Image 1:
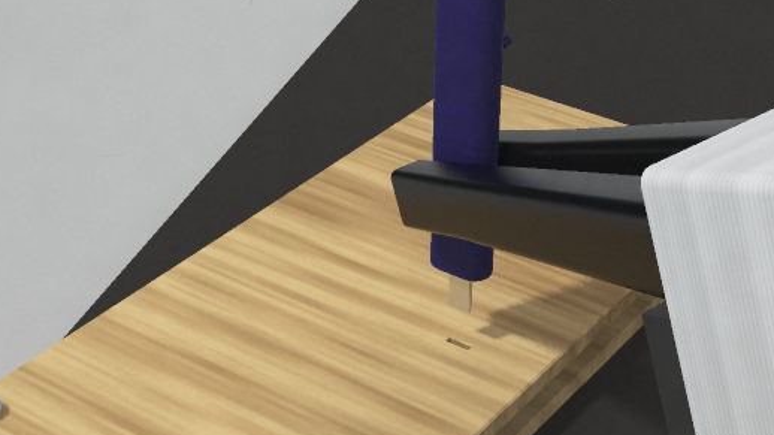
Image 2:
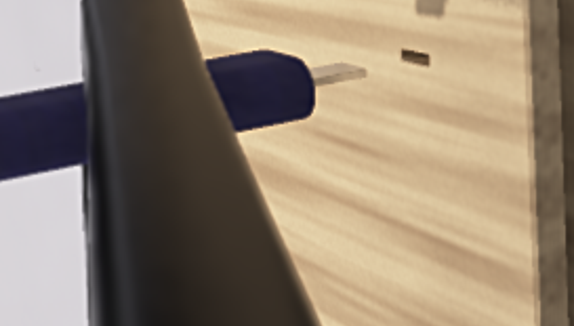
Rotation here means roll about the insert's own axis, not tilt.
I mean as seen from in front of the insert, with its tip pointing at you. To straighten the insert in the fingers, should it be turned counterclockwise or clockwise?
Counterclockwise
